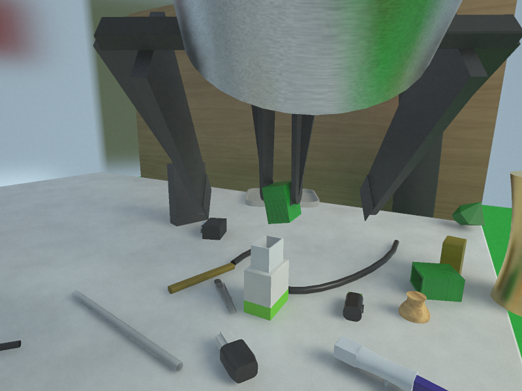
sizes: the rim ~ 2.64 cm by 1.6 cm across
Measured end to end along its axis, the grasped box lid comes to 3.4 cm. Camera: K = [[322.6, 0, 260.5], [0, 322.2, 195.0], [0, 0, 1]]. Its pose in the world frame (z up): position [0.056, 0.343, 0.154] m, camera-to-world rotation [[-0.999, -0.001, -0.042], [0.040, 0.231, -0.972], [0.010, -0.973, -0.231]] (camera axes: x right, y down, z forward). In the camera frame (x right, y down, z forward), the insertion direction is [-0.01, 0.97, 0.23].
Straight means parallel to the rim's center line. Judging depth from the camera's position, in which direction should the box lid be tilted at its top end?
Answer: Toward the camera's position
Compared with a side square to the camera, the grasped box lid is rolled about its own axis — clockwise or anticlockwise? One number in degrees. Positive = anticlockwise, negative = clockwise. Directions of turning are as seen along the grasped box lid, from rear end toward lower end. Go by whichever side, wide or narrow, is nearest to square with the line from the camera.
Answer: -24
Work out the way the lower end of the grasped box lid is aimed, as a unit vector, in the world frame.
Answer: [-0.18, 0.10, -0.98]
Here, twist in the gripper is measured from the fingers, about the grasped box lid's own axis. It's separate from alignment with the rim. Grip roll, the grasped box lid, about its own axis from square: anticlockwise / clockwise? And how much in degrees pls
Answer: 3 degrees clockwise
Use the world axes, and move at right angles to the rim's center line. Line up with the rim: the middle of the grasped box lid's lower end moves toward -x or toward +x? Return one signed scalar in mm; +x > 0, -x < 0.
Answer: 19.2
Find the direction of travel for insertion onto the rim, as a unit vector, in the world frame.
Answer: [0.00, 0.00, -1.00]
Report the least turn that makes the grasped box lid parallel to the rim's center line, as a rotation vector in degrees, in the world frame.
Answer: [-6, -10, 0]
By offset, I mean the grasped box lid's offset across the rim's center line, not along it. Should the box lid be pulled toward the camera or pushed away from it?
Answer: pulled
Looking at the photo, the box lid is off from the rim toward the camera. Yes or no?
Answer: No
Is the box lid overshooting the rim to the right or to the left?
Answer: right
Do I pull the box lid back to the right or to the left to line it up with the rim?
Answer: left
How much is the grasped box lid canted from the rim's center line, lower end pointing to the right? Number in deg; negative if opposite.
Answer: 11
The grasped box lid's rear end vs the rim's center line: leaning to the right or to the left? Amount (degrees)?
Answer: 11 degrees left
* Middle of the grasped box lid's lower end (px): (285, 219)
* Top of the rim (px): (267, 241)
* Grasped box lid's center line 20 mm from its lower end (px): (281, 198)
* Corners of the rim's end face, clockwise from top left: (250, 245), (266, 234), (283, 238), (269, 249)
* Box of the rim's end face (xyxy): [250, 234, 283, 249]
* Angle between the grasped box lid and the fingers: 11 degrees
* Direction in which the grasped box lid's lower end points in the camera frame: [0.17, 0.98, 0.13]
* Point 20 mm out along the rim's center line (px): (268, 217)
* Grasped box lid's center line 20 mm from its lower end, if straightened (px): (286, 198)
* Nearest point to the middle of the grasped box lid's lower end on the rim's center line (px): (267, 235)
